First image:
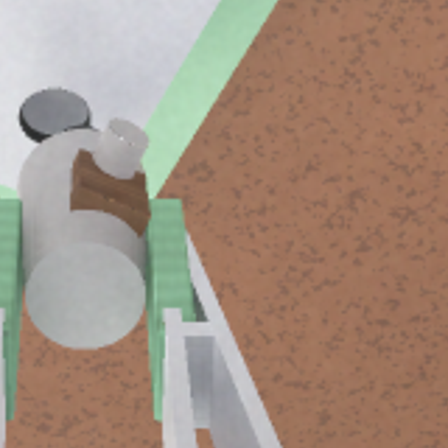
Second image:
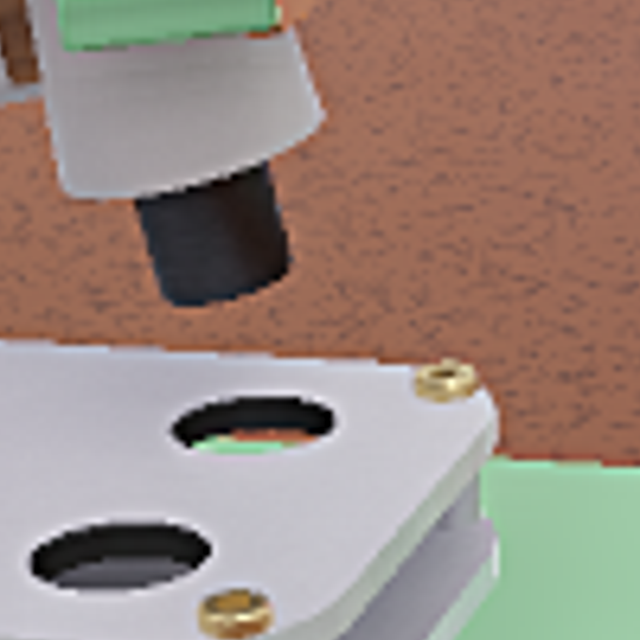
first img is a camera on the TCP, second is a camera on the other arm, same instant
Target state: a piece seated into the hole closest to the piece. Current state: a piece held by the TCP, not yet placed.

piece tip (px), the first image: (81, 152)
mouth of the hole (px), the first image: (54, 118)
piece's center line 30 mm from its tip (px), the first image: (84, 263)
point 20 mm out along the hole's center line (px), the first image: (51, 199)
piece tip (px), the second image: (228, 281)
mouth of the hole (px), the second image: (253, 424)
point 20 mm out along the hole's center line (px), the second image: (237, 177)
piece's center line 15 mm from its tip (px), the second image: (178, 99)
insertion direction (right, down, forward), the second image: [0.07, 0.90, 0.44]
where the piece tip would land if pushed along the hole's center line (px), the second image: (236, 405)
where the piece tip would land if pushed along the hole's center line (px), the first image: (81, 113)

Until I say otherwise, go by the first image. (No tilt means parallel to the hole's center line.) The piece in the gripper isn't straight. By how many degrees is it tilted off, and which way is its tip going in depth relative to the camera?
11.0°, tip away from the camera

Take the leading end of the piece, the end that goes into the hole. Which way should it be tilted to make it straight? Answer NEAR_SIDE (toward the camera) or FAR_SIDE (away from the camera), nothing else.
NEAR_SIDE

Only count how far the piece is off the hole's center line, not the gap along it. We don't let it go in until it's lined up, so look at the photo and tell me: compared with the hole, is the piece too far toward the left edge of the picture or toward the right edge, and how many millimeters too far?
Toward the right edge, 4.8 mm

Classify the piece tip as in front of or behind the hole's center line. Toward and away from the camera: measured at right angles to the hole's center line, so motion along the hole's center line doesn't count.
in front

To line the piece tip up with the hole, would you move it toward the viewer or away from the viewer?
away
